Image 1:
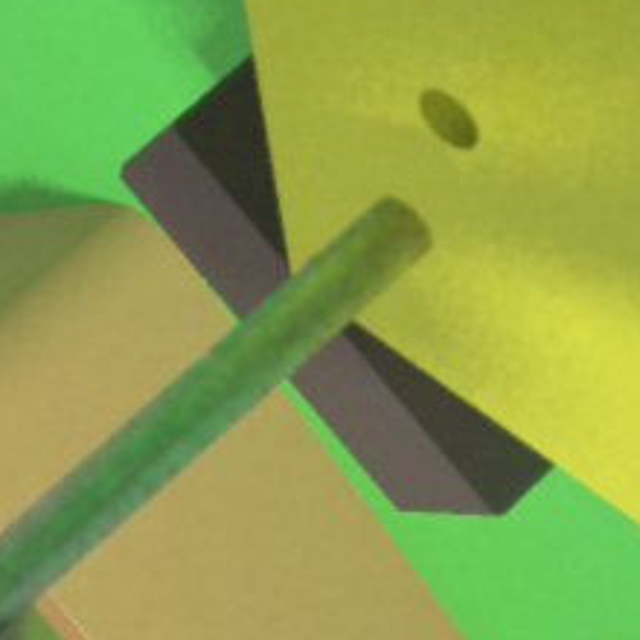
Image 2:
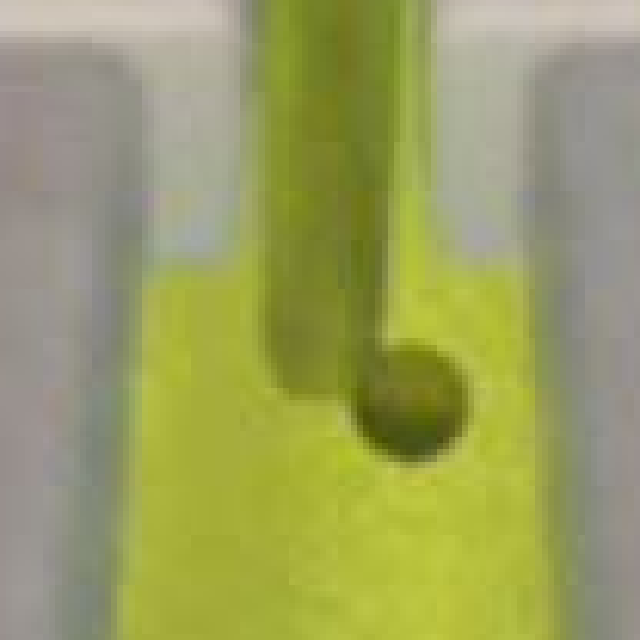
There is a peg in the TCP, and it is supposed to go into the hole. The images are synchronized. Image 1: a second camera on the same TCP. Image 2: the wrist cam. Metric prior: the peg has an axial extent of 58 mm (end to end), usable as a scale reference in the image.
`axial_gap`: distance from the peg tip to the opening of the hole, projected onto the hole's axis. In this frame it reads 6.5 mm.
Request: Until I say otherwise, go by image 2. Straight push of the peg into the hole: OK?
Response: Not yet. Move the peg 3.6 mm right. Then push it straight in.
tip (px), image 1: [405, 224]
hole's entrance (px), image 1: [448, 119]
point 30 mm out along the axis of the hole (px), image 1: [117, 413]
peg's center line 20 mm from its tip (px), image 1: [185, 418]
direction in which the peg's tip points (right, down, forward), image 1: [0.75, -0.64, 0.15]
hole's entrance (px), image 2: [410, 402]
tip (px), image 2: [322, 344]
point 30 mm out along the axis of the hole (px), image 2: [431, 80]
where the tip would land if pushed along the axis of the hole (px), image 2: [321, 403]
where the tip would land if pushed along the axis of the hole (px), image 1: [472, 163]
